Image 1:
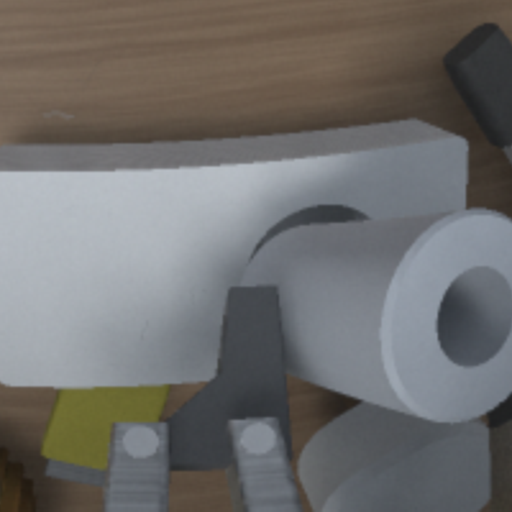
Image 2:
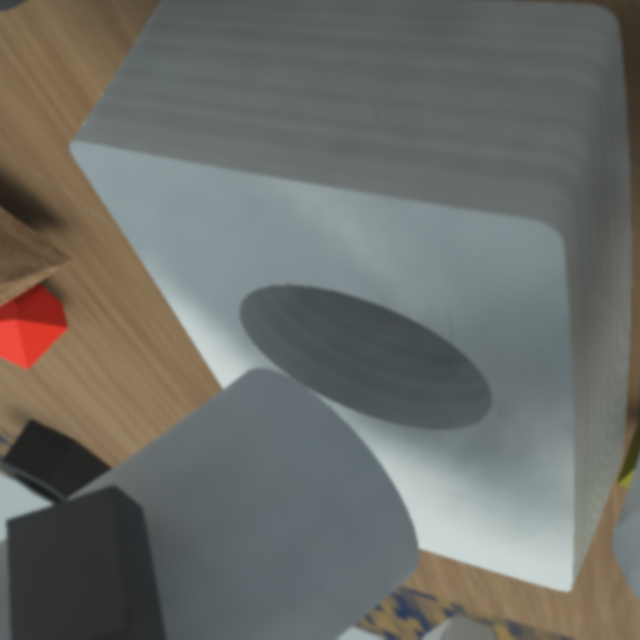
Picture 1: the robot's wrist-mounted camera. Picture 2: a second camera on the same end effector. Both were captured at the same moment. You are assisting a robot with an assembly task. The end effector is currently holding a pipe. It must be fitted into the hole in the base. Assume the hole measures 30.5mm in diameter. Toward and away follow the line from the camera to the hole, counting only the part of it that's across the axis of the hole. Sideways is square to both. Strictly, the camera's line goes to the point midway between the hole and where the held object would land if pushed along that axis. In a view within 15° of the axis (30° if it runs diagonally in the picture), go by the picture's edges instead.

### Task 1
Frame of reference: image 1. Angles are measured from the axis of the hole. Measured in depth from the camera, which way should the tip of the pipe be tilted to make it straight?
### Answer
Toward the camera

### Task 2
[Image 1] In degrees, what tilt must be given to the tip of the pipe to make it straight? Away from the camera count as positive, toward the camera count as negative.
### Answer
-10°

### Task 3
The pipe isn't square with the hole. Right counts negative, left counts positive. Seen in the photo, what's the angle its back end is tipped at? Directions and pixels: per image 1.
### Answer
-21°

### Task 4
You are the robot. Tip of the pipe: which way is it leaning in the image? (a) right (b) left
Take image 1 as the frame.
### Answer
b

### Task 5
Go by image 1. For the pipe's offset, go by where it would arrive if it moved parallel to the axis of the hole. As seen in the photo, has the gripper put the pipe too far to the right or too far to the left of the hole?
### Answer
It has put it too far to the left.

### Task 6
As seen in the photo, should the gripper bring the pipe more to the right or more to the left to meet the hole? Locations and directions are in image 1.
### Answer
It should bring it more to the right.
